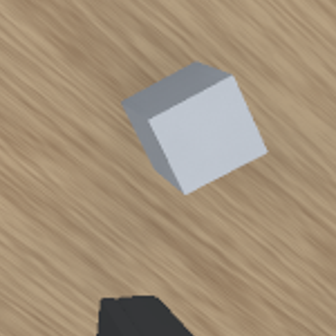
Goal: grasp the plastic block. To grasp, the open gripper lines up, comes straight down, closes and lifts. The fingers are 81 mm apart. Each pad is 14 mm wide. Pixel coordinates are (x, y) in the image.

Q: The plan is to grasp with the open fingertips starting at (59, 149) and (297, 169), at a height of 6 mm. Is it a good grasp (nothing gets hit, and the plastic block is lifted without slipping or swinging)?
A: No
